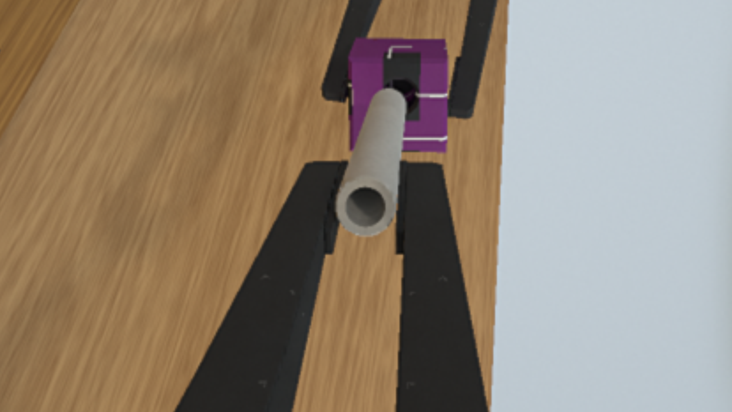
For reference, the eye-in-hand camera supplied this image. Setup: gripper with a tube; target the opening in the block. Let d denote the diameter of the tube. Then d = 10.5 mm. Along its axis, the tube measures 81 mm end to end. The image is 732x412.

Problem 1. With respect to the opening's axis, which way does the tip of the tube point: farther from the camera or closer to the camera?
Farther
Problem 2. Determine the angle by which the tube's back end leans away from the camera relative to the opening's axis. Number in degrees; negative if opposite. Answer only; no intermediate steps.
-8.1
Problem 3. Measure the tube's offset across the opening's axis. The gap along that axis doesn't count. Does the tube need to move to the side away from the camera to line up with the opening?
Yes
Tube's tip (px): [388, 106]
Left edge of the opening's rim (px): [381, 94]
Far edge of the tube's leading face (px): [385, 123]
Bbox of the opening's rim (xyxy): [381, 80, 415, 112]
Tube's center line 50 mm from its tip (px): [377, 154]
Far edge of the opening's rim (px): [396, 112]
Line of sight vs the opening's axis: 19.5 deg
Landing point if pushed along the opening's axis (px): [390, 90]
